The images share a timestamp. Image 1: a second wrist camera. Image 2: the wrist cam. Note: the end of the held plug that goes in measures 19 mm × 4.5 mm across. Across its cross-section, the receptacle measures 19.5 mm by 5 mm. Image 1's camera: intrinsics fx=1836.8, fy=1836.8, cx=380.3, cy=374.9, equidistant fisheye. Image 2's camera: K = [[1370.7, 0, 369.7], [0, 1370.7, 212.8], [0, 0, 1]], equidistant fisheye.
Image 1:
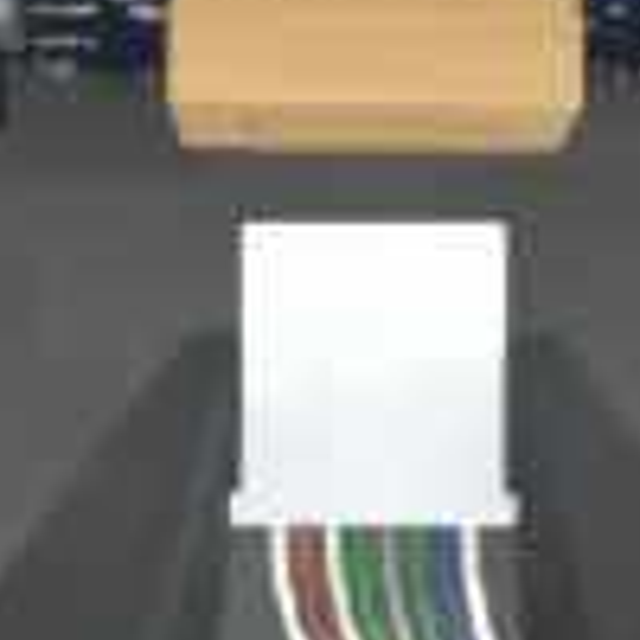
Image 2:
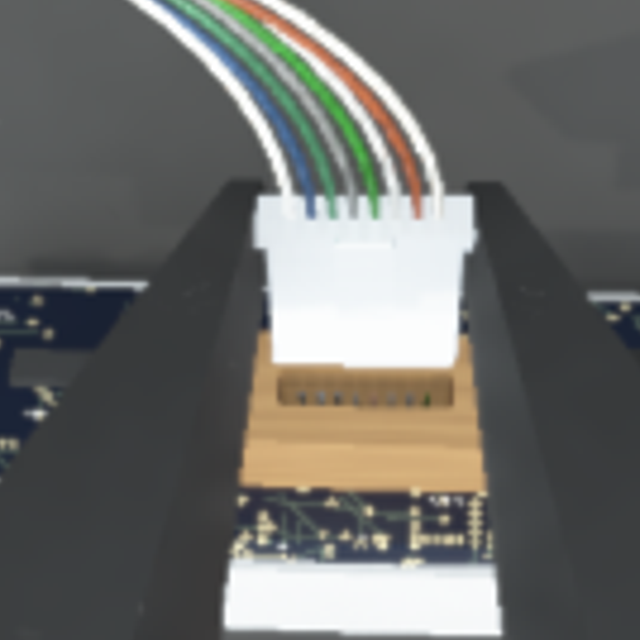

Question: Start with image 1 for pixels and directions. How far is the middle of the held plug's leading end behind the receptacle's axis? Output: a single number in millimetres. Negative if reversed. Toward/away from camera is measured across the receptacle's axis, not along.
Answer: 0
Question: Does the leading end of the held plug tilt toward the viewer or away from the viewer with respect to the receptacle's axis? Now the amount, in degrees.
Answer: 0.0°
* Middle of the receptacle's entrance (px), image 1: (373, 127)
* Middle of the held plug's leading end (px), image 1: (373, 229)
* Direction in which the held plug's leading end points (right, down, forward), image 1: [0.00, -0.99, 0.10]
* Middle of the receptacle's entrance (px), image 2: (364, 388)
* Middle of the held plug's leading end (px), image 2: (364, 348)
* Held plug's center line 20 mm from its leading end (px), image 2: (364, 227)
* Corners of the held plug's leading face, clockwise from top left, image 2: (276, 330), (453, 331), (454, 366), (275, 365)
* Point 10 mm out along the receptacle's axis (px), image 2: (364, 336)
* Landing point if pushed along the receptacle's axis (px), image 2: (364, 388)
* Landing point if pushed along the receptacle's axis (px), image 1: (373, 127)
